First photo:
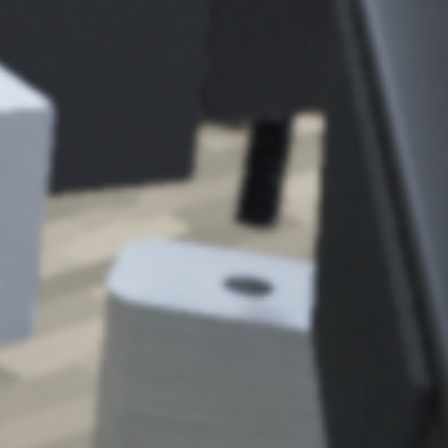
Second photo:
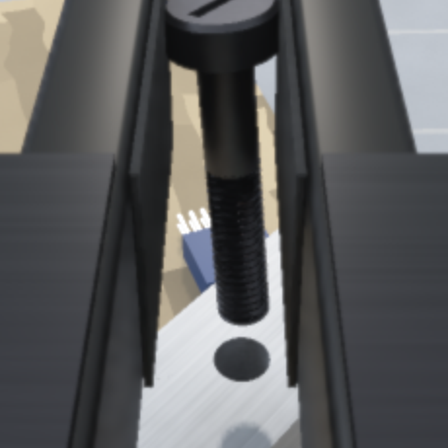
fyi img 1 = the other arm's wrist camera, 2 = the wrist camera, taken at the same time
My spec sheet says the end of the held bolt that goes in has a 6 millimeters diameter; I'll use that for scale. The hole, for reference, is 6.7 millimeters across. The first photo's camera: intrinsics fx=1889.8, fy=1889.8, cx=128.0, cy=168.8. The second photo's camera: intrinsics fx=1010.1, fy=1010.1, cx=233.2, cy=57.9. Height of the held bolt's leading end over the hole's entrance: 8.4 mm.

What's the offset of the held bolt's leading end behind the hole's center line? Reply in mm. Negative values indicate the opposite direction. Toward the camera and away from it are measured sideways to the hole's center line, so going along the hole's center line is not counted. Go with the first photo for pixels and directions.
-0.3
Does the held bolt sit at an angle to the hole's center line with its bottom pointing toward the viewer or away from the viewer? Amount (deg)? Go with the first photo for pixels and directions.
6 degrees toward
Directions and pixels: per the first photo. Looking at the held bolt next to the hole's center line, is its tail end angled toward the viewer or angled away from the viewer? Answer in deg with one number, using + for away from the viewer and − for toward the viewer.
6
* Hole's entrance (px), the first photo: (248, 286)
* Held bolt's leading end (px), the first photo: (255, 223)
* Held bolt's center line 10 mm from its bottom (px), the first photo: (269, 144)
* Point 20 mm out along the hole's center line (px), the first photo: (267, 133)
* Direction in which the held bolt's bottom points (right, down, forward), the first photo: [-0.15, 0.96, 0.24]
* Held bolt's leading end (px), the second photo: (243, 309)
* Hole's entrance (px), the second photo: (241, 359)
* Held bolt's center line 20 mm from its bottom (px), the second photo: (232, 158)
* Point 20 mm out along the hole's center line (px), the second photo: (242, 229)
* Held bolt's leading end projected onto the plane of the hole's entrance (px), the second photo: (243, 360)
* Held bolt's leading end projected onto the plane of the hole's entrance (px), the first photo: (247, 286)
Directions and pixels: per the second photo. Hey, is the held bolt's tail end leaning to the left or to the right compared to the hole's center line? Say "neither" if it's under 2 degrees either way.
Left
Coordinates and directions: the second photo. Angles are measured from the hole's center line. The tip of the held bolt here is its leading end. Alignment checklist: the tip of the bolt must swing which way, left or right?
left
